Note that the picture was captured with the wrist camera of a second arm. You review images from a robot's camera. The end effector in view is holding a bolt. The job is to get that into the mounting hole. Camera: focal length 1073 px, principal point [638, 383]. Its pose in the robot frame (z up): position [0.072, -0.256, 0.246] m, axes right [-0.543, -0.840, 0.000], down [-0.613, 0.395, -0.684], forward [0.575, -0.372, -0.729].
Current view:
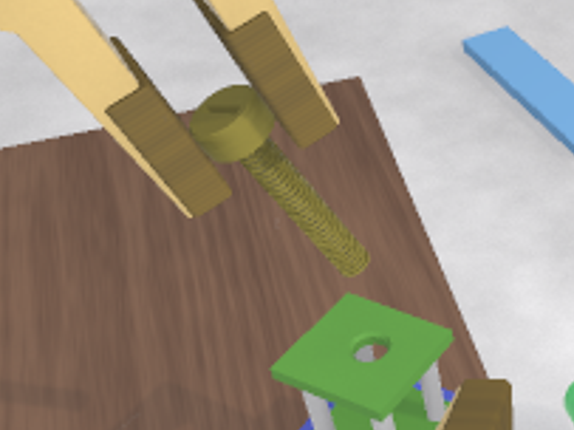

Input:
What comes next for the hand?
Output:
Swing the bolt's top 22° right, pivoting on its tip. Move the bolt 1.6 mm left. Then guide it straight in.
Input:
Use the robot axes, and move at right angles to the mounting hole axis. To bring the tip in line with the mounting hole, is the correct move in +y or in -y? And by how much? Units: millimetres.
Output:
1.6 mm +y
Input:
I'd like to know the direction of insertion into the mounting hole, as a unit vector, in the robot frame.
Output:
[0.00, 0.00, -1.00]
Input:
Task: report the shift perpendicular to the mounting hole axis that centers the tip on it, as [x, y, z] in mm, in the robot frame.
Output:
[0.2, 1.6, 0.0]
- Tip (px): [355, 264]
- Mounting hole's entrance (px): [369, 346]
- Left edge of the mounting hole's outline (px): [351, 350]
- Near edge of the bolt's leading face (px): [358, 274]
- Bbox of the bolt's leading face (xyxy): [340, 250, 370, 277]
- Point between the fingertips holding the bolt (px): [248, 146]
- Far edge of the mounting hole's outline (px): [366, 335]
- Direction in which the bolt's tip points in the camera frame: [0.34, 0.53, 0.77]
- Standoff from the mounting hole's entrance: 25.8 mm
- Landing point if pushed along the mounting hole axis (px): [375, 344]
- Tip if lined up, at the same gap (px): [348, 266]
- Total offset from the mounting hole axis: 1.6 mm
